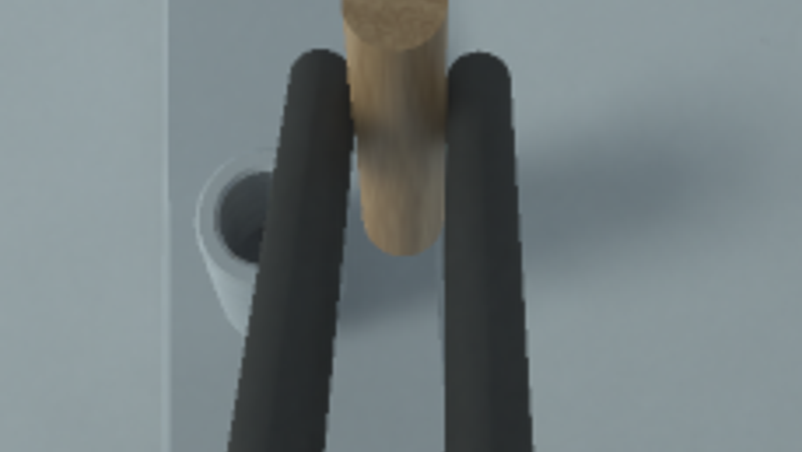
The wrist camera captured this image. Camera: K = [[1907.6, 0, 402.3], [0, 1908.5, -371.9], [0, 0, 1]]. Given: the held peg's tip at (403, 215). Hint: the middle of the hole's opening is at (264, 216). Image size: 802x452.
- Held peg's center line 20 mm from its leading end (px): (400, 136)
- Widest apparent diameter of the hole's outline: 95 px
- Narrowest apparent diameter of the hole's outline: 90 px
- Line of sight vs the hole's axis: 17 degrees
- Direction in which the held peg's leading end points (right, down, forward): [0.01, 0.55, 0.83]
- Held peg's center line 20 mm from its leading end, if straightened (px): (399, 138)
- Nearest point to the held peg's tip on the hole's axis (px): (258, 192)
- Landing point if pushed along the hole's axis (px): (404, 237)
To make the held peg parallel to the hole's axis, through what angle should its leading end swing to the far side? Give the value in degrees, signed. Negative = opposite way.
0
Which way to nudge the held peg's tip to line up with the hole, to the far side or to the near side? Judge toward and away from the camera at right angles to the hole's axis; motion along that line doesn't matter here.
Far side
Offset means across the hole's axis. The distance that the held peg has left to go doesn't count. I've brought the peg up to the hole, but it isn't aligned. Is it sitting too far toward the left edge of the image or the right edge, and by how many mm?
The right edge, 12 mm
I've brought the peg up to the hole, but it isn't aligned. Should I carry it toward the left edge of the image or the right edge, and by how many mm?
The left edge, 12 mm
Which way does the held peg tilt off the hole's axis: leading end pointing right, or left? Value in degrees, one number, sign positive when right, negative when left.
0
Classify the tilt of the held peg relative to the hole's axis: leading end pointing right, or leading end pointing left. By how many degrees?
0 degrees
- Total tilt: 0 degrees
